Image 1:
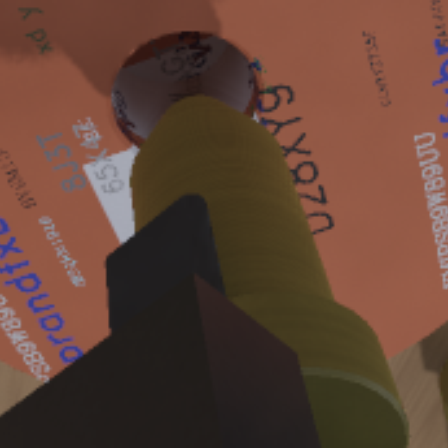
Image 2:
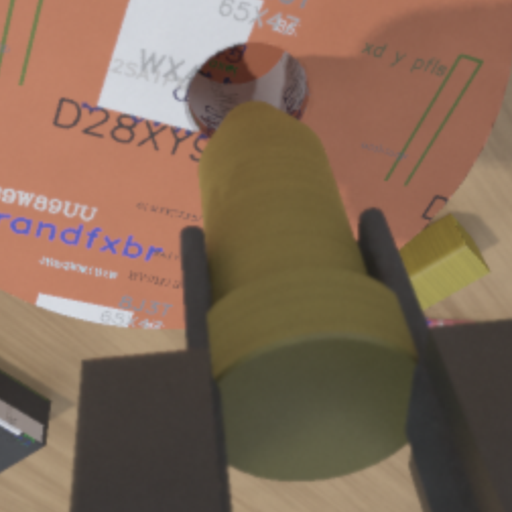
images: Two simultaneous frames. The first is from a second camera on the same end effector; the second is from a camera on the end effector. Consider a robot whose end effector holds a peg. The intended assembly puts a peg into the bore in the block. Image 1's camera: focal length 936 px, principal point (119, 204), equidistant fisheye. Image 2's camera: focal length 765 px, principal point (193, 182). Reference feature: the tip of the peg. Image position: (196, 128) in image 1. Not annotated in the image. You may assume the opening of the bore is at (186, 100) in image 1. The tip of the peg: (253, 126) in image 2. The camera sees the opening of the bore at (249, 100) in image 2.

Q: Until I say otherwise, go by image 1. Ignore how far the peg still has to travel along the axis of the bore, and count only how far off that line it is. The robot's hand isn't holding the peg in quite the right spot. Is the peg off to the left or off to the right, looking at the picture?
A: It's off to the right.
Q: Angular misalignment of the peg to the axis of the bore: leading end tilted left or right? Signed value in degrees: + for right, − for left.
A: -0.3
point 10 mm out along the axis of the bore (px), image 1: (193, 134)
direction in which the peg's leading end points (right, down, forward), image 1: [-0.06, -0.59, 0.80]
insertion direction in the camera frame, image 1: [-0.05, -0.60, 0.80]
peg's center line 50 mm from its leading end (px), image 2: (297, 329)
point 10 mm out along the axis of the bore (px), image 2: (255, 127)
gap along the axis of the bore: 8.6 mm
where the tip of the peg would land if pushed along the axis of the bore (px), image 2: (248, 103)
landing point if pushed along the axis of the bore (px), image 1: (190, 99)
